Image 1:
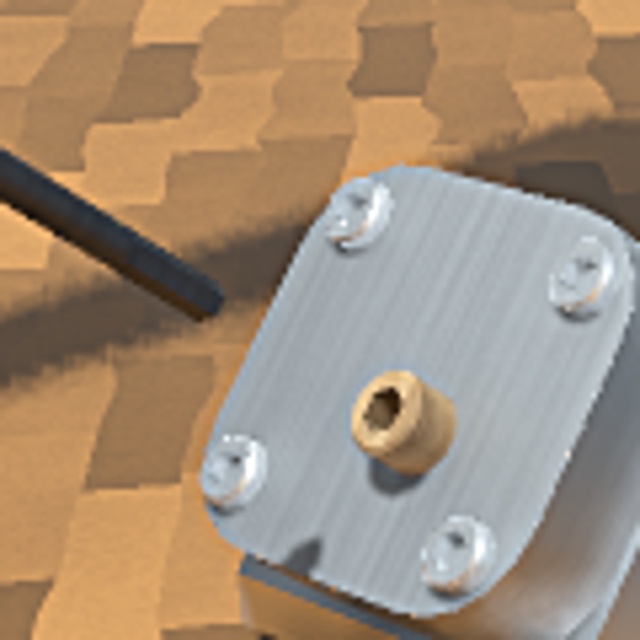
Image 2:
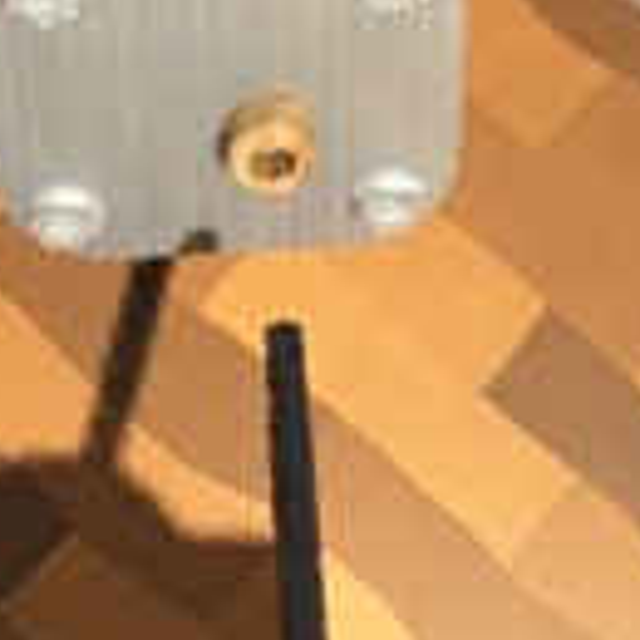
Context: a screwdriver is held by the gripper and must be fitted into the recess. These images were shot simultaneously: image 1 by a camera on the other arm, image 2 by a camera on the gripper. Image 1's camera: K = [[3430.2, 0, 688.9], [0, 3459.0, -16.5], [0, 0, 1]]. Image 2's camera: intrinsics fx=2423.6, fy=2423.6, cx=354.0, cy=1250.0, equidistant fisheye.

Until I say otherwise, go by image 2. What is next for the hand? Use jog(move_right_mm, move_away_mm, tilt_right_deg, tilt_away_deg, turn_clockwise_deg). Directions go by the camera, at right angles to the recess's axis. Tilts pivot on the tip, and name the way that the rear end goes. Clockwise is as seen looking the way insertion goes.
jog(0.0, 0.0, 0, 0, 0)
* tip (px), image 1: [210, 303]
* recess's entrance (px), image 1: [383, 410]
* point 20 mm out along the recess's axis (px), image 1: [214, 305]
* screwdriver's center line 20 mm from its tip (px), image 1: [21, 187]
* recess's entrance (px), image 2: [272, 163]
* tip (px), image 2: [283, 332]
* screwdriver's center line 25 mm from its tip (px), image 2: [300, 583]
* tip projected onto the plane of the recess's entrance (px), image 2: [272, 163]
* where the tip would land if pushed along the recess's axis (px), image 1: [383, 410]
